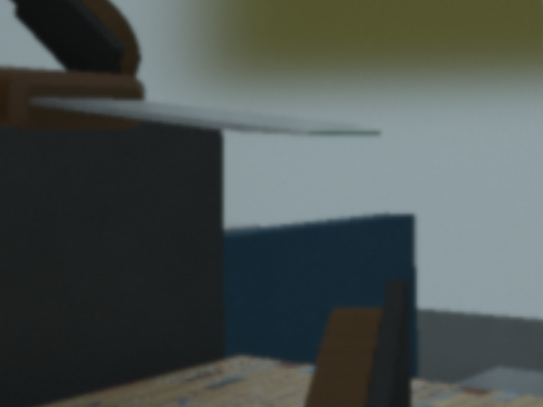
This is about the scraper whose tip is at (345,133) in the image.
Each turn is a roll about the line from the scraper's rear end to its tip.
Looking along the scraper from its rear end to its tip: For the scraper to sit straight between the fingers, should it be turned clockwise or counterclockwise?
Clockwise
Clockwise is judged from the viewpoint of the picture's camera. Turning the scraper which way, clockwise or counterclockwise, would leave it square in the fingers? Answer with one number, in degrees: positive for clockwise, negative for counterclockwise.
-23
